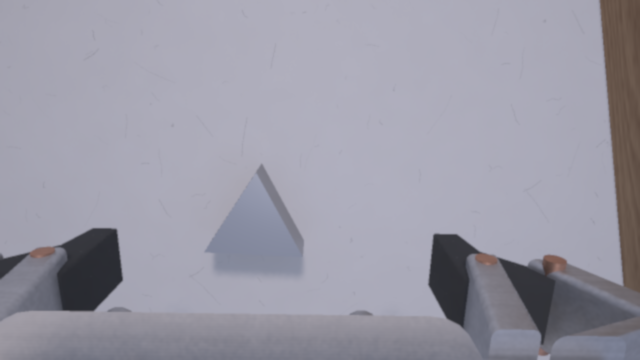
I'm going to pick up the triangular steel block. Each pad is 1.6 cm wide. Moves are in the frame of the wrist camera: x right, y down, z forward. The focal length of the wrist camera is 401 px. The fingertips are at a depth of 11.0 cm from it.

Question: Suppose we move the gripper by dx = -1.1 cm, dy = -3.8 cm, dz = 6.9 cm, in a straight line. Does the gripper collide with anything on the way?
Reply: Yes.
